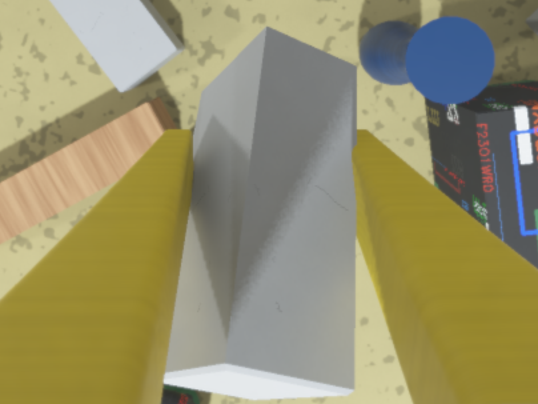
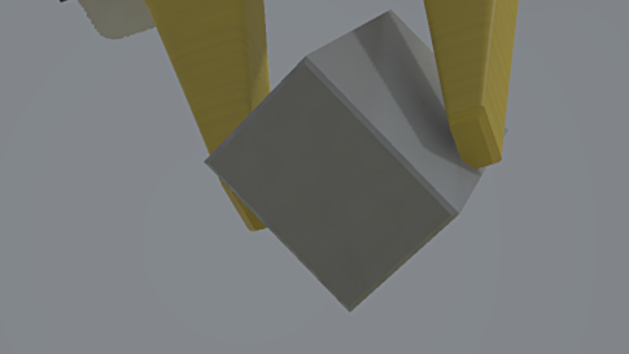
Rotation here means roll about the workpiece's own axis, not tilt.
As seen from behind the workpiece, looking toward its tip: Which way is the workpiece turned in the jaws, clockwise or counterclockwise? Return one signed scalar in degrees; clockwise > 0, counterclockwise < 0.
+28

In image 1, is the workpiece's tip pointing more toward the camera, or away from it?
away

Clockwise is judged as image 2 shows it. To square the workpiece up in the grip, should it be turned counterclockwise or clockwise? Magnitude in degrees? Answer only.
28 degrees clockwise
